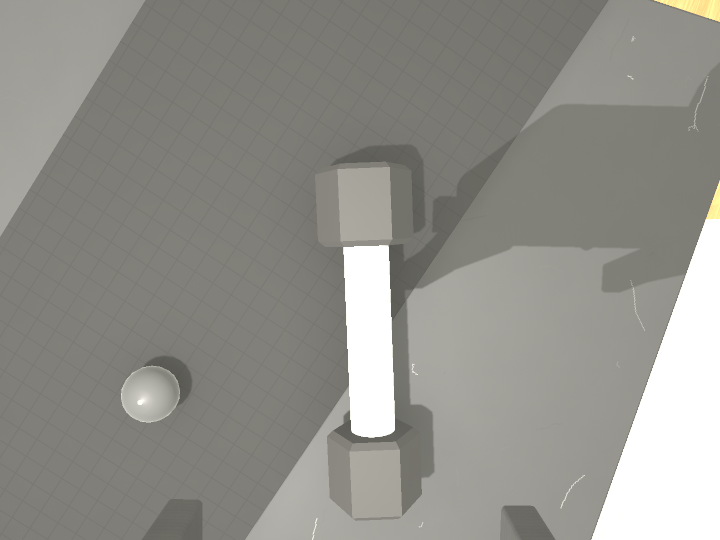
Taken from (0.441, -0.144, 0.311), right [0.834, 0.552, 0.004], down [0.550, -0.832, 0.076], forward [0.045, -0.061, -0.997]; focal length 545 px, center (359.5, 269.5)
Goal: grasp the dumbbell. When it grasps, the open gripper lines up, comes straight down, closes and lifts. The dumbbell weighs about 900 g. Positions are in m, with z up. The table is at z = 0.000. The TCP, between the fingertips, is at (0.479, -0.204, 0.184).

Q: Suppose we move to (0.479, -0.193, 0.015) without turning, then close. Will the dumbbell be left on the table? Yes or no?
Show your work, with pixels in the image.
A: Open fingertips: (302, 340) and (433, 342)
Their height above the table: 0.015 m
Way in: clear.
The fingers overlap it by 0.019 m from their tips.
Width at the pads: 0.024 m
Once gripped, the pads press on it head-on.
Weight: about 900 g
Center of mass: (369, 338), 0.003 m horizontally from the middle of where it's gripped
The pads can hold that.
Answer: No

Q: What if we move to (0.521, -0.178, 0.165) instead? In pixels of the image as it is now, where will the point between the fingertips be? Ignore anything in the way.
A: (532, 492)

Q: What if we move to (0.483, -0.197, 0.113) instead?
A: (373, 410)

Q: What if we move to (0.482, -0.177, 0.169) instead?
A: (417, 418)

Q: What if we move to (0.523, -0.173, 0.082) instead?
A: (479, 391)
